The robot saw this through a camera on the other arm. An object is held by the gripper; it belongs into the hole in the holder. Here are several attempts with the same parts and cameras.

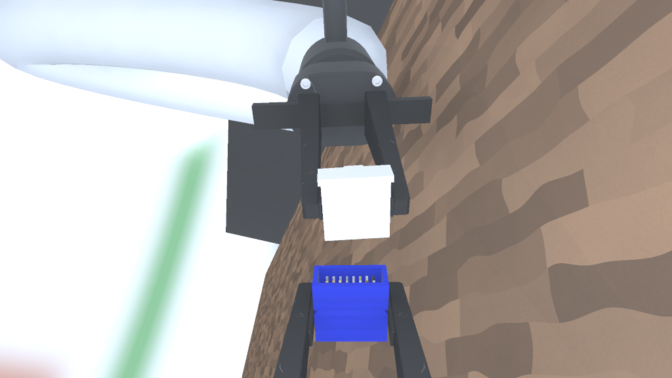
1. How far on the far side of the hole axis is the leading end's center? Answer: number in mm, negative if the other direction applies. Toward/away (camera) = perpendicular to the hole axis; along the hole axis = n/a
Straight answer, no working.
6.4

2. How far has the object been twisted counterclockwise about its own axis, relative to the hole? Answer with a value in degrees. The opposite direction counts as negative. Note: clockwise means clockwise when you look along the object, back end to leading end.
3

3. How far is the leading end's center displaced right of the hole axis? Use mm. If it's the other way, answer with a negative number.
2.0

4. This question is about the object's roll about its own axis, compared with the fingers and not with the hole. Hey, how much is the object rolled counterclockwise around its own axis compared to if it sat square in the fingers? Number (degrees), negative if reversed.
0

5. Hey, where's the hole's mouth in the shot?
(350, 275)

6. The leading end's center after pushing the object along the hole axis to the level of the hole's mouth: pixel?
(356, 262)

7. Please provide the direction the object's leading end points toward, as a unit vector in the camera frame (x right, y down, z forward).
[0.05, 0.88, 0.48]

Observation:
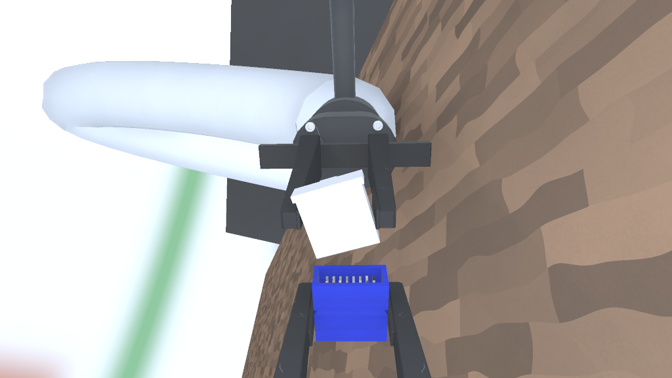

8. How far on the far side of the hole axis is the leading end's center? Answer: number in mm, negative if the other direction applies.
2.8

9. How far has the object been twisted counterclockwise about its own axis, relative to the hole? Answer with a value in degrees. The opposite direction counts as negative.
-1

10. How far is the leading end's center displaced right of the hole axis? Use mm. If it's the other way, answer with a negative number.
-0.4

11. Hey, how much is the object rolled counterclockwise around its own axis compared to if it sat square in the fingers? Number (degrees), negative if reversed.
-1

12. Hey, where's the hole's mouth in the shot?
(350, 275)

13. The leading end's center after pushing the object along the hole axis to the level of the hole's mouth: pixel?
(348, 269)

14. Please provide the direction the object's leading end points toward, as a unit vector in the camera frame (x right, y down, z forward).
[0.30, 0.91, 0.29]

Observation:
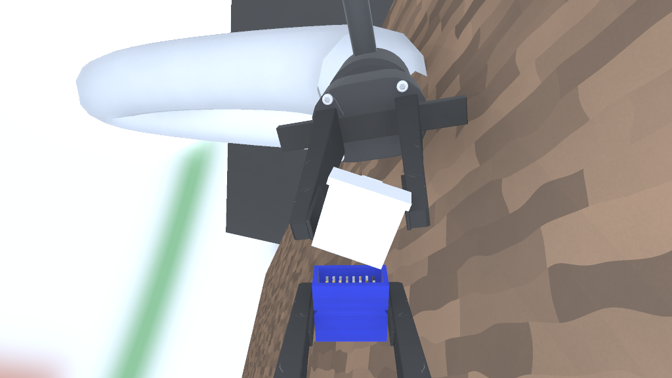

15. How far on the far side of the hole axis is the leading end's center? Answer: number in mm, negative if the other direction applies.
-6.4

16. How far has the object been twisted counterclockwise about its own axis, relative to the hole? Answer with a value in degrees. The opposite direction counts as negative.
-9

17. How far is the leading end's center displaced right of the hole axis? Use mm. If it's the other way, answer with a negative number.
-0.6

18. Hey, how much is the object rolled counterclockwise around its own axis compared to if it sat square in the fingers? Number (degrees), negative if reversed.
-3

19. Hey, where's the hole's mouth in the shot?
(350, 275)

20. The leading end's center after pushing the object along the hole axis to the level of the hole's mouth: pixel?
(348, 289)

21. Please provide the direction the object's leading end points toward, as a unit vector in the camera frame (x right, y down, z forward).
[-0.27, 0.86, 0.43]

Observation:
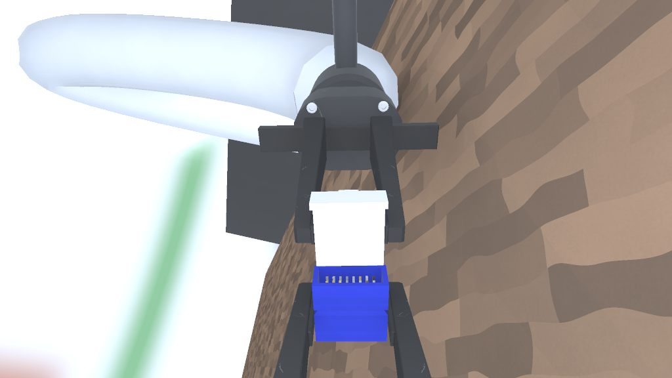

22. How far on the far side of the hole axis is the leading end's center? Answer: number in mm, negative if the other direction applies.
0.0

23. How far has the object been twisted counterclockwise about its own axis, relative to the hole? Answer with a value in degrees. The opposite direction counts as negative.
0

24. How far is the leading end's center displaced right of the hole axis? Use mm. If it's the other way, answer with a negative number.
0.0

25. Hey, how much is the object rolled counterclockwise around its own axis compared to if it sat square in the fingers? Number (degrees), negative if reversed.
0

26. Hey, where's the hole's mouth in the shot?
(350, 275)

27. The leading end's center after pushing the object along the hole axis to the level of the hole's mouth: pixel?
(350, 275)

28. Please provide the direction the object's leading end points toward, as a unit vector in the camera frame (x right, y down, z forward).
[0.03, 0.90, 0.43]

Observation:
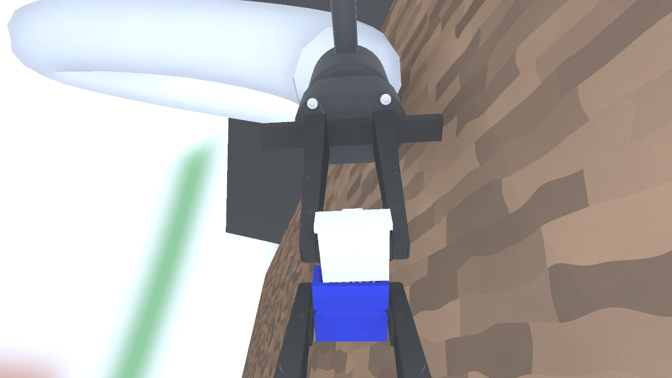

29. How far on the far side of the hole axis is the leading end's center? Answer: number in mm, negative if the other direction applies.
-0.5

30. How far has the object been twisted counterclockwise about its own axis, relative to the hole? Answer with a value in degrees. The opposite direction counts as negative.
0

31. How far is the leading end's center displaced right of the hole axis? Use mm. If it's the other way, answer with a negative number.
1.6

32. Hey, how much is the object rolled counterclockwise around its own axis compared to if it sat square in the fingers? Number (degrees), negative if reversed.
0

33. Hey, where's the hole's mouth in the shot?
(350, 275)

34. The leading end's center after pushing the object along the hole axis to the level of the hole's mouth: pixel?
(355, 276)

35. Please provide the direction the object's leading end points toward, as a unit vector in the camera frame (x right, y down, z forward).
[0.06, 0.85, 0.52]

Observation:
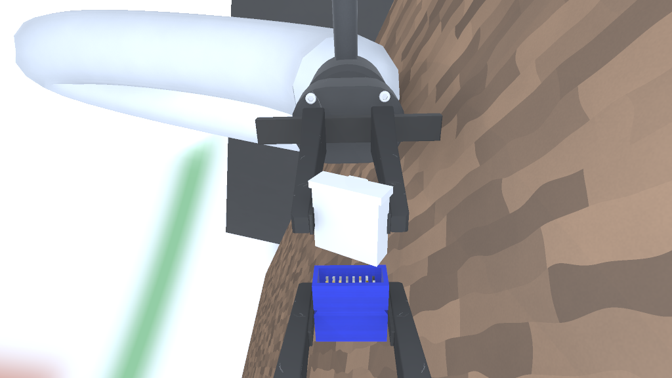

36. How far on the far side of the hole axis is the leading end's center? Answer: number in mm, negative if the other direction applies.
-3.6

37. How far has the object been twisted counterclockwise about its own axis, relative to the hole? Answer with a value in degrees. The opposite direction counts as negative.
-30

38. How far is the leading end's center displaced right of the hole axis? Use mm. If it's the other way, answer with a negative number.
0.2

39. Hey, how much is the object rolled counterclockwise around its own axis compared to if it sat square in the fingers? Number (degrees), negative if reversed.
-30

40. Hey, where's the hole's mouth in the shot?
(350, 275)

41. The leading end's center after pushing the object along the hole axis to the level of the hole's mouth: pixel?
(350, 283)

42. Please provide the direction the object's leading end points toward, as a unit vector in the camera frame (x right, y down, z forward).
[0.03, 0.90, 0.44]

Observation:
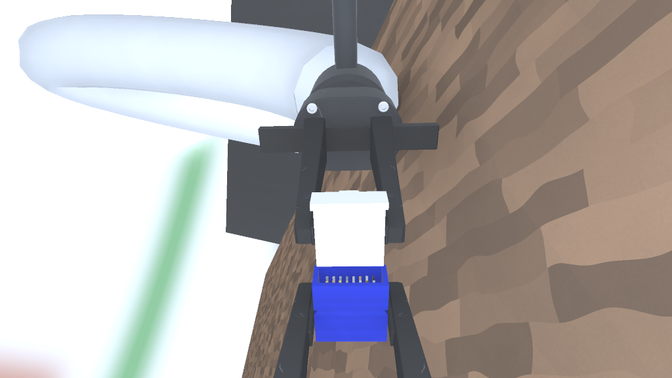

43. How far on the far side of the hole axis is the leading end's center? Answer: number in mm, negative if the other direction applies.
0.0

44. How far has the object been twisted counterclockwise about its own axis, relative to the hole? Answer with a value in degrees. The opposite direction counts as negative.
0

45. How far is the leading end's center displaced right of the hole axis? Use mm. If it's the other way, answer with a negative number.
0.0

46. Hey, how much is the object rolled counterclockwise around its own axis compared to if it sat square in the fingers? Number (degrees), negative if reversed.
0

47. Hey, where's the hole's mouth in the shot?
(350, 275)

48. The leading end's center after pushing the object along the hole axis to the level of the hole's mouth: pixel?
(350, 275)

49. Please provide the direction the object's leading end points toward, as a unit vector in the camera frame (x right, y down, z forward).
[0.03, 0.90, 0.43]

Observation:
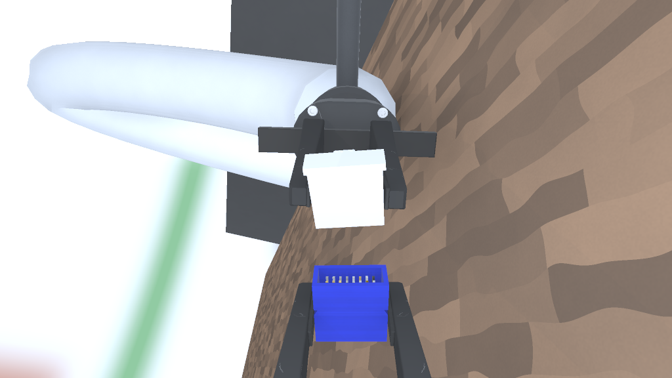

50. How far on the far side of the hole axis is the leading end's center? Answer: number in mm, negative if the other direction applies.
3.0

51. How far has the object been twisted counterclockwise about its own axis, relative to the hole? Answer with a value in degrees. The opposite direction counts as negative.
-1

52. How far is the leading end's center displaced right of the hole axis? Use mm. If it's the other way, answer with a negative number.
0.2

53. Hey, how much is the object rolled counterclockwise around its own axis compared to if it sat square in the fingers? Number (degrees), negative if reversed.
0

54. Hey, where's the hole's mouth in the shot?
(350, 275)

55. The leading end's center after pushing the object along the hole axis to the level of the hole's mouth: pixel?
(350, 268)

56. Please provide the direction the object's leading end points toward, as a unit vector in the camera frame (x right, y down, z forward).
[0.10, 0.80, 0.59]
